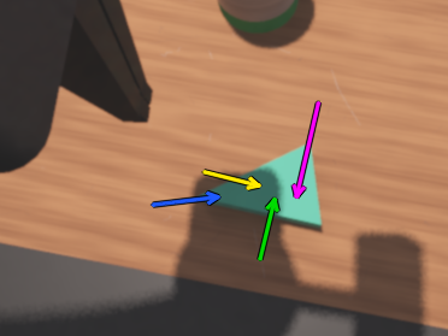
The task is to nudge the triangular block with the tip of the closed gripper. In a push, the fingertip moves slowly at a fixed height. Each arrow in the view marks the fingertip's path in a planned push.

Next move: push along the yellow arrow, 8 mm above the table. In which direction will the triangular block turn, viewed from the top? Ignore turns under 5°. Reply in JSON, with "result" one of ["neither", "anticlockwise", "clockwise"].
{"result": "anticlockwise"}
